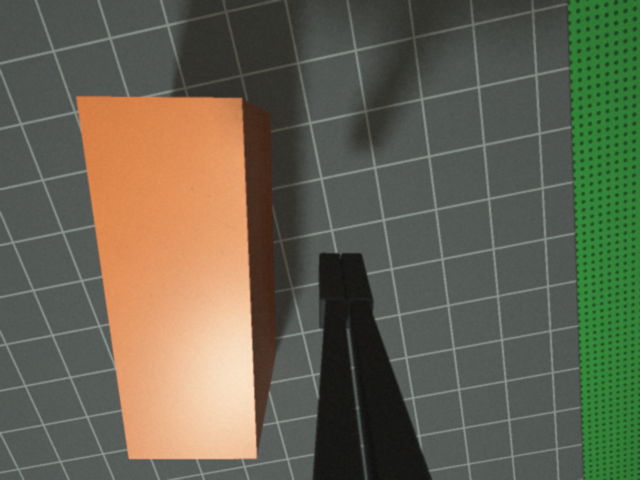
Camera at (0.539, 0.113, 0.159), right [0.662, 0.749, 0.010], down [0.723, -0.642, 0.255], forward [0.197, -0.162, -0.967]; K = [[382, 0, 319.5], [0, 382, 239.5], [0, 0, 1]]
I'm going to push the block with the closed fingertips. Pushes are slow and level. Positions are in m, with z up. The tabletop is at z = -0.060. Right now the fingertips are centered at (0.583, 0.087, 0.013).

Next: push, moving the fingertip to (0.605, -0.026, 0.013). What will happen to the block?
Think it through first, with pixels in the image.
The push goes from (340, 265) to (187, 454).
In the image, it goes mostly down.
The center of mass is at (207, 266). Projected to the push's height, it's at (186, 291).
The push's line passes right of the center of mass.
Pushing down, right of the center of mass, turns it clockwise.
Answer: It slides, and turns clockwise by about 20° (seen from above).

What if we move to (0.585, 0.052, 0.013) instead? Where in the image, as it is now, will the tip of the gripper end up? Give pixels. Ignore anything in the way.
(279, 321)

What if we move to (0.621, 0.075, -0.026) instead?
(365, 308)
